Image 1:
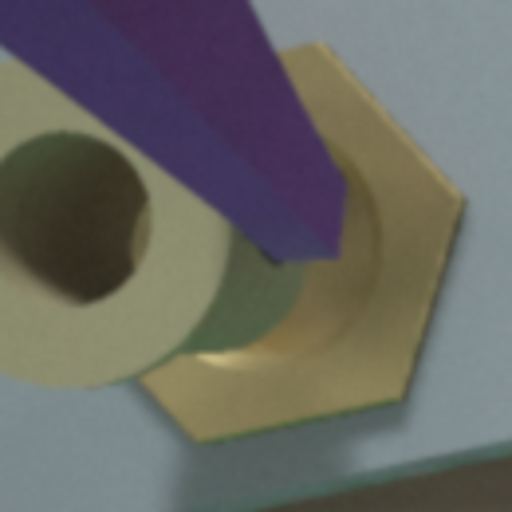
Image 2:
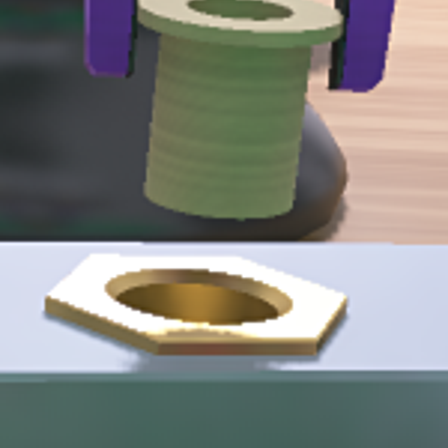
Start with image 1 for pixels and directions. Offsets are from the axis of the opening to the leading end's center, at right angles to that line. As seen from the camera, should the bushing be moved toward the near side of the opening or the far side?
far

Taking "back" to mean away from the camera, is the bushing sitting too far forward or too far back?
too far forward

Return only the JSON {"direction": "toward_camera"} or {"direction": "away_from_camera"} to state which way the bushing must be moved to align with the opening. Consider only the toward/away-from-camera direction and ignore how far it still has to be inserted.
{"direction": "away_from_camera"}

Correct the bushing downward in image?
No

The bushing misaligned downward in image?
Yes

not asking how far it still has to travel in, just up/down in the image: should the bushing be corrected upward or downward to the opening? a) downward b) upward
b
